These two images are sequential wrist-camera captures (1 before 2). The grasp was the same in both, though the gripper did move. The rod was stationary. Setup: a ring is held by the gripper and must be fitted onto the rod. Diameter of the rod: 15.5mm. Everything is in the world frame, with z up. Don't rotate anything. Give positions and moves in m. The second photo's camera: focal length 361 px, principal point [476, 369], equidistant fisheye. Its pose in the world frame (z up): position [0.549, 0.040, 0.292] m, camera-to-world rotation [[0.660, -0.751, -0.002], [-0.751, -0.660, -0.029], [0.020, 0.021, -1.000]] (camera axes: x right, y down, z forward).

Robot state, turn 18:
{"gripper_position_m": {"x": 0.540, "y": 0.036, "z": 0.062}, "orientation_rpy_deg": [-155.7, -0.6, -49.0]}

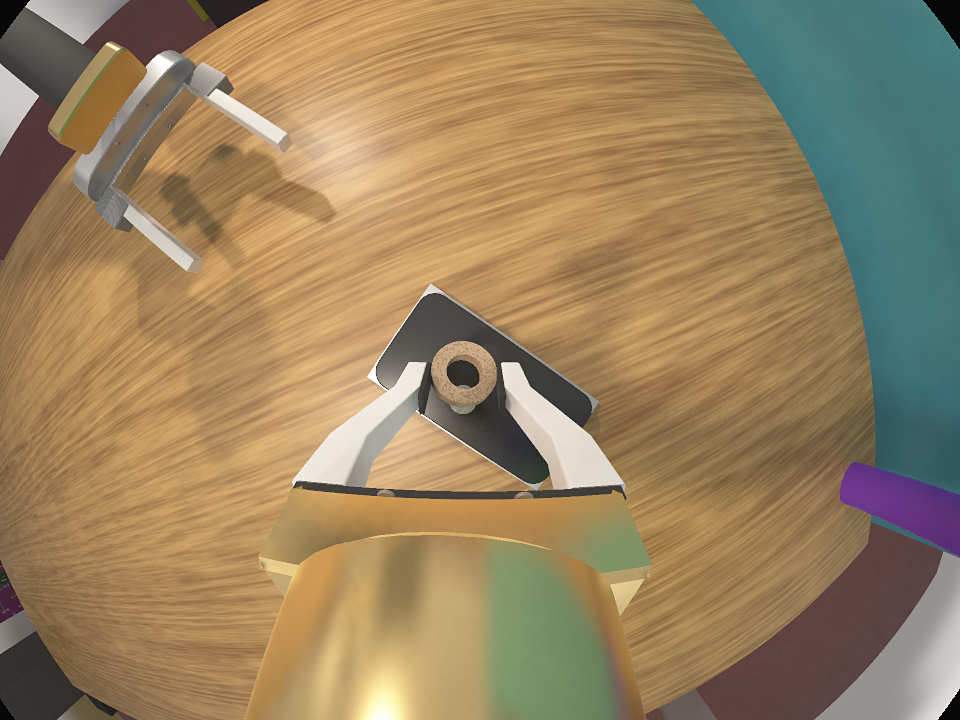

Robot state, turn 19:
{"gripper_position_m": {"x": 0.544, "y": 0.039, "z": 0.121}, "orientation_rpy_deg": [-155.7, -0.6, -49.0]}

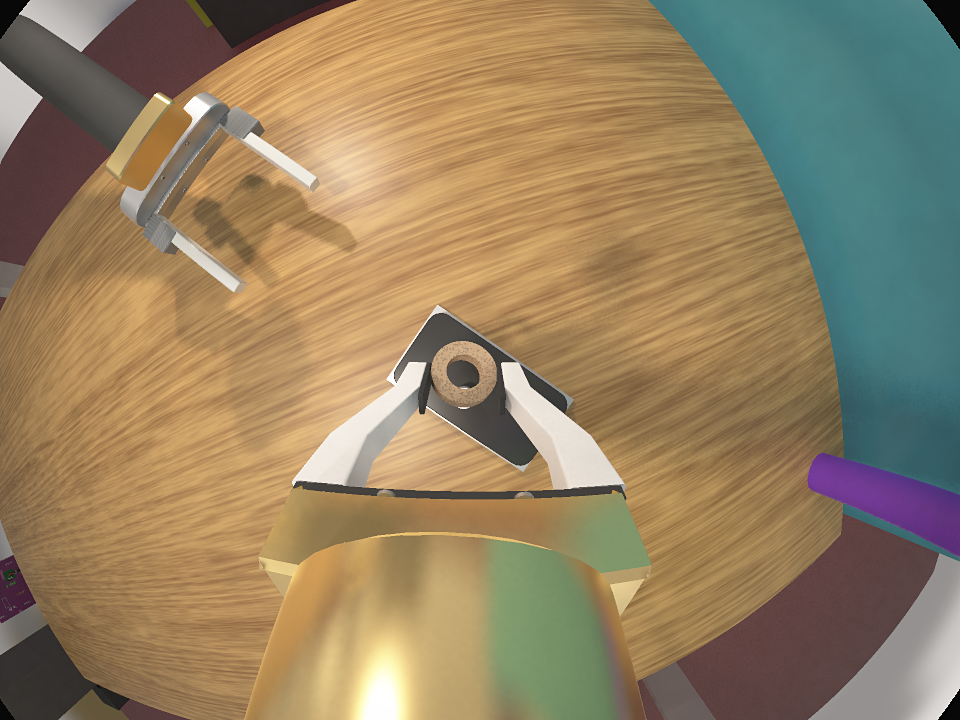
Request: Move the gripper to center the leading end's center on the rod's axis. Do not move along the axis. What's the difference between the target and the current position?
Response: {"x": -0.015, "y": -0.012, "z": 0.000}

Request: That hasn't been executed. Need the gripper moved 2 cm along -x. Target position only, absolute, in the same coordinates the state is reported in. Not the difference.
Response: {"x": 0.524, "y": 0.039, "z": 0.121}

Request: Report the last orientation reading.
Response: [-155.7, -0.6, -49.0]
